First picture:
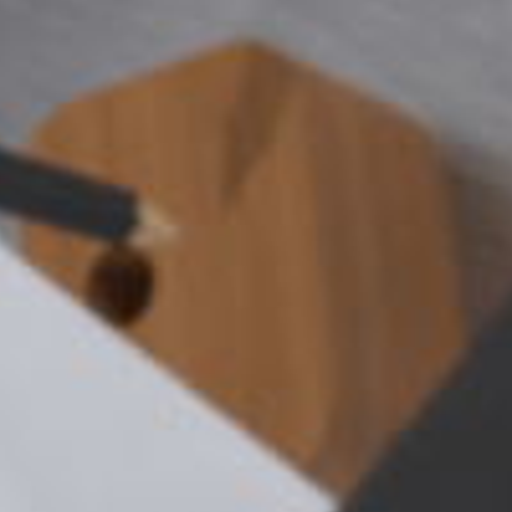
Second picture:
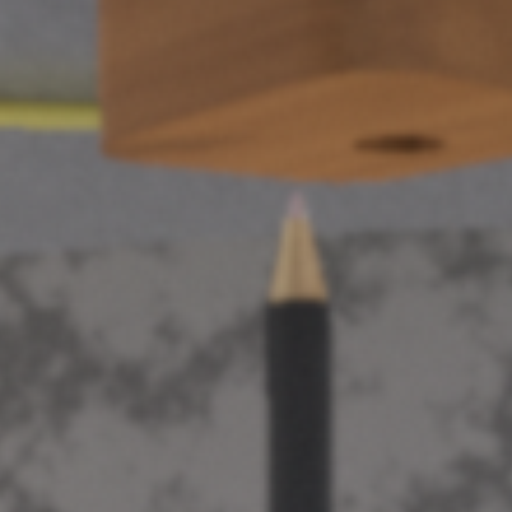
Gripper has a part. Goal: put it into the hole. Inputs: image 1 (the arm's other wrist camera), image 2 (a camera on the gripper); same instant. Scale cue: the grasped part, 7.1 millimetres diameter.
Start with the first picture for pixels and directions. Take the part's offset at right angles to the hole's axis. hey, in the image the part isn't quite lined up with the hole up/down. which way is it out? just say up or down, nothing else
up

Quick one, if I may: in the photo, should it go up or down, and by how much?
Down, 7.4 mm

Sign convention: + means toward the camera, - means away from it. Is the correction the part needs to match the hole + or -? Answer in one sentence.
The correction is -.

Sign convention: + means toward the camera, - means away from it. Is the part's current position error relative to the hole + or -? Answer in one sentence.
The error is +.
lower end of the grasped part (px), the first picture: (179, 236)
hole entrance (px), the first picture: (119, 286)
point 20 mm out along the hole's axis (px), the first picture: (15, 258)
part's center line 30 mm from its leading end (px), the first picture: (12, 184)
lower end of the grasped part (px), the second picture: (296, 192)
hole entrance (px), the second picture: (399, 144)
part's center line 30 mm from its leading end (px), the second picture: (300, 468)
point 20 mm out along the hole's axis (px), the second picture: (402, 318)
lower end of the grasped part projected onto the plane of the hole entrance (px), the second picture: (295, 132)
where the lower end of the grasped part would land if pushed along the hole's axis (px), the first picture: (210, 245)
